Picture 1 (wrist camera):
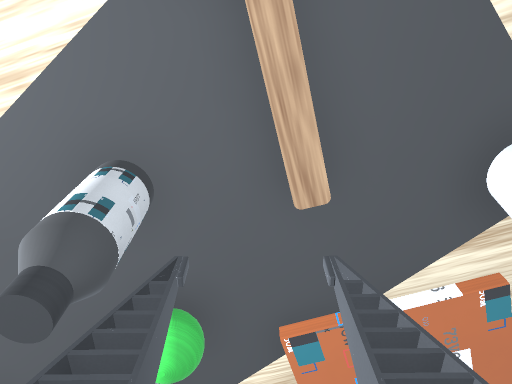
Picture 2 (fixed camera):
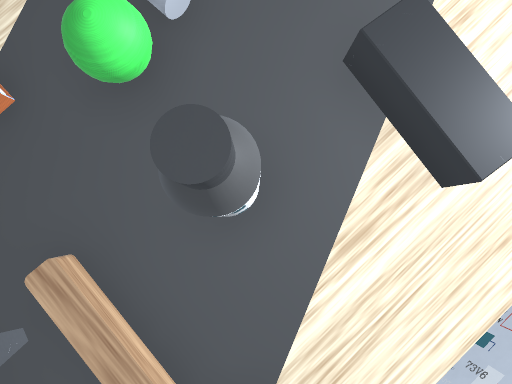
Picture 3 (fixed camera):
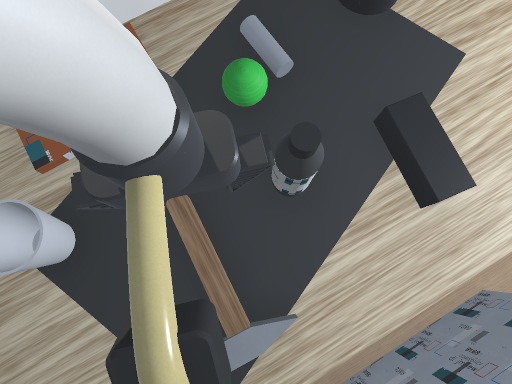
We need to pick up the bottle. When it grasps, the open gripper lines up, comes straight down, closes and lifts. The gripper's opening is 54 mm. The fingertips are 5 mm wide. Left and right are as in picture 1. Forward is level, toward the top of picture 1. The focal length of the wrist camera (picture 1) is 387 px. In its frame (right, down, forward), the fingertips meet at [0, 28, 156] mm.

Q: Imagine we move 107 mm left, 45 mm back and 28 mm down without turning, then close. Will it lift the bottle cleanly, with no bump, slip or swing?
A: No.
